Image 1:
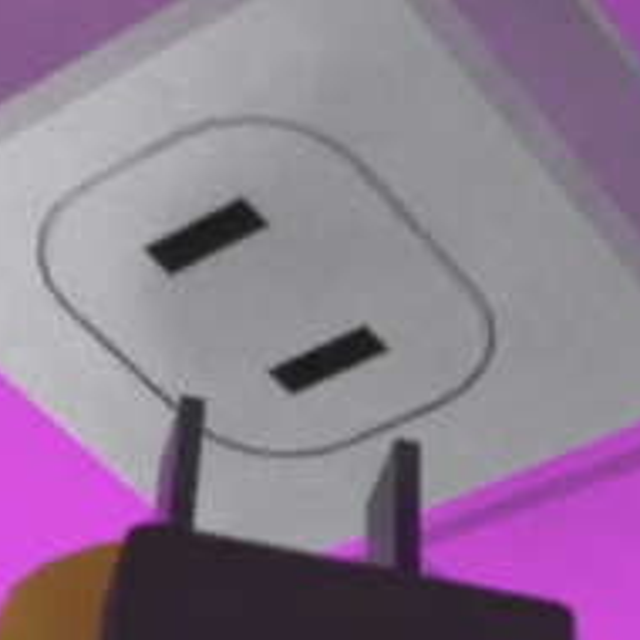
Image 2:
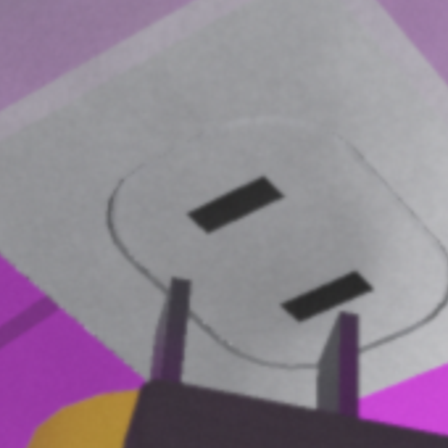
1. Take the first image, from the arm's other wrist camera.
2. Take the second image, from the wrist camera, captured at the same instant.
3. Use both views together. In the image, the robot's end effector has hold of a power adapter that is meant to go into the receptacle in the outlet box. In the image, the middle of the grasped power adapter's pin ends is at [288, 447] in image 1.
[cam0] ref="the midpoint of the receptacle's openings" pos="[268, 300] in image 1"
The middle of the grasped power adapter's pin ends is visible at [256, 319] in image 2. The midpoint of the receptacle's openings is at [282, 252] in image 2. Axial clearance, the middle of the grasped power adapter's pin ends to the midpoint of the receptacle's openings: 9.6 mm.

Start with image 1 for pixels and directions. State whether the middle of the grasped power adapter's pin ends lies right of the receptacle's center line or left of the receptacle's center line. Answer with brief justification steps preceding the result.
Tip at [288, 447], receptacle at [268, 300]
Gap along the axis ≈ 9.6 mm
Pushed straight in, it lands at [294, 331]
Its miss has a component of 28.3 px right
Scale that way ≈ 16.23 px/mm
Offset = 28.3 / 16.23 = 1.7 mm
Answer: right
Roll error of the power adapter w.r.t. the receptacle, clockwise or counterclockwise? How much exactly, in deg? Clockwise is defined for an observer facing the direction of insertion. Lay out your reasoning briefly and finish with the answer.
Across its tip, its midline runs from [170, 424] to [404, 471]
Matched to the receptacle, that would run from [215, 378] to [356, 513]
So it's rolled about 40° counterclockwise
Answer: 40 degrees counterclockwise
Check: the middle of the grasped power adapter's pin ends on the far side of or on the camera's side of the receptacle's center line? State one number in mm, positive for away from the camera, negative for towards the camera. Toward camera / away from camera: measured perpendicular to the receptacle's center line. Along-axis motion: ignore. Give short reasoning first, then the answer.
Image 1: tip at [288, 447], receptacle at [268, 300]
Image 2: tip at [256, 319], receptacle at [282, 252]
Let g be the gap along the axis, d the offset away from image 1's camera, and s the offset to the right in image 1
s ≈ 1.7 mm
In image 1 it looks 8.6 mm out along the axis: 0.7 g + 0.71 d - 0.01 s = 8.6
In image 2 it looks 5.1 mm out along the axis: 0.72 g - 0.69 d - 0.01 s = 5.1
Solving: g = 9.6 mm, d = 2.6 mm
Answer: +2.6
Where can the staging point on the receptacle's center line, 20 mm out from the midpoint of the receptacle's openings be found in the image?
[250, 558]
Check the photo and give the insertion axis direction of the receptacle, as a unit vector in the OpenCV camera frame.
[0.07, -0.69, 0.72]
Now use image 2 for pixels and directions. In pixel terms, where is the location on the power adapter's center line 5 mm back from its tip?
[253, 370]
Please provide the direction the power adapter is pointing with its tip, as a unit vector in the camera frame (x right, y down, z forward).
[0.07, -0.69, 0.72]
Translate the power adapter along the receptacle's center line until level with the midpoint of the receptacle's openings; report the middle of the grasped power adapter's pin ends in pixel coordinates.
[261, 228]
